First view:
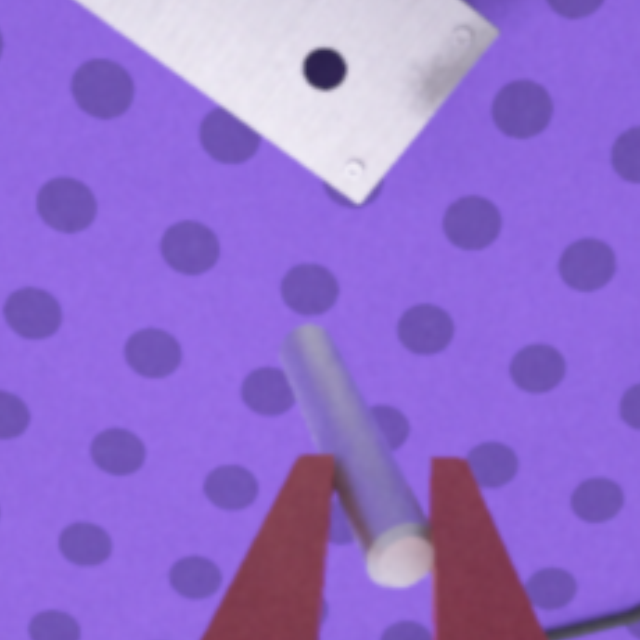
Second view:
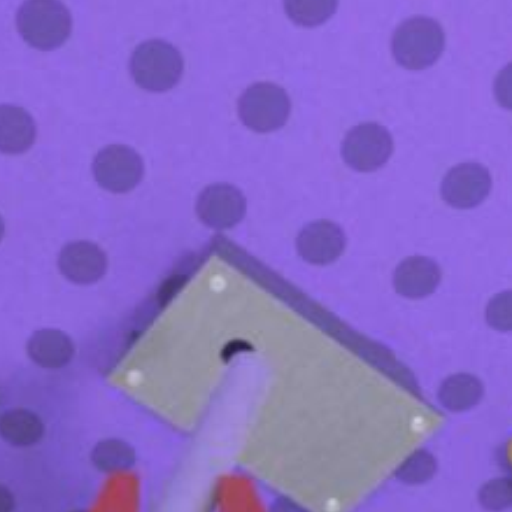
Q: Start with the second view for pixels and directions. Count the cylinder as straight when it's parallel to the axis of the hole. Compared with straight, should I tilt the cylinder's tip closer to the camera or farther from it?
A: Closer to the camera.
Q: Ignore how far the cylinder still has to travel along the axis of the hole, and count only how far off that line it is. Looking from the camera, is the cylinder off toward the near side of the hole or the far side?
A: Near side
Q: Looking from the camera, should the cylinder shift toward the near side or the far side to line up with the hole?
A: Far side
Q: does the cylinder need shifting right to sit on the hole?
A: no
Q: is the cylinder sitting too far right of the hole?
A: yes
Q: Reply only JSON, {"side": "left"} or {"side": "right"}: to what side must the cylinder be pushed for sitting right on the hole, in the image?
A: {"side": "left"}
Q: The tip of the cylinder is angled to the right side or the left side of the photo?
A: It is angled to the right side.
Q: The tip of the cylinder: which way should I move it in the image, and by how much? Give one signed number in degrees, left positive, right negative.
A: 17°
